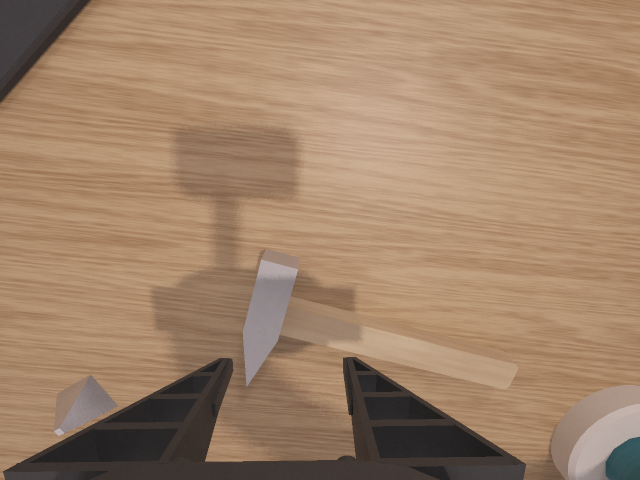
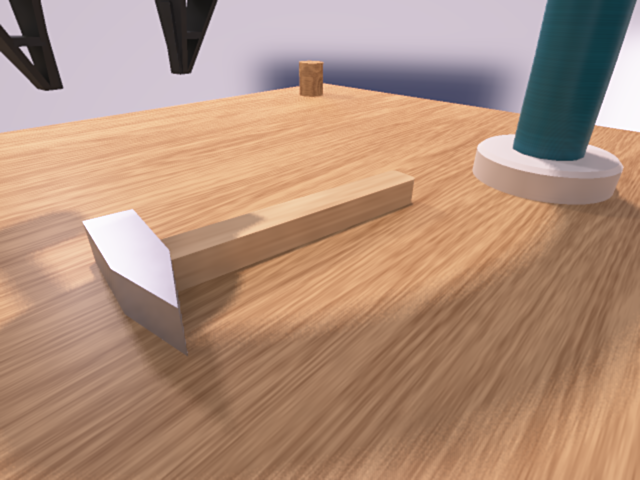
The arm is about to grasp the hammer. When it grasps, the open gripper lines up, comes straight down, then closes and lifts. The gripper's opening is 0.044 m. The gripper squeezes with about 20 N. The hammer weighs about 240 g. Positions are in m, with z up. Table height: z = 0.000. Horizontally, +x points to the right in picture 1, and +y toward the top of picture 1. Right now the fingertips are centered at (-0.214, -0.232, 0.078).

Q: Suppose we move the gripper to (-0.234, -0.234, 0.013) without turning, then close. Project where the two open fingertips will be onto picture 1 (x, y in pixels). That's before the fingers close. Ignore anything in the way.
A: (223, 299) and (298, 299)

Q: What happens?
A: It's held firmly, and lifts cleanly.

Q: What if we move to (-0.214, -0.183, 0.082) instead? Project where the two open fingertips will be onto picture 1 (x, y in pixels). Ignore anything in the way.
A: (221, 249) and (346, 249)

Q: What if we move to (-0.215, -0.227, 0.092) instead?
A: (222, 375) and (344, 374)
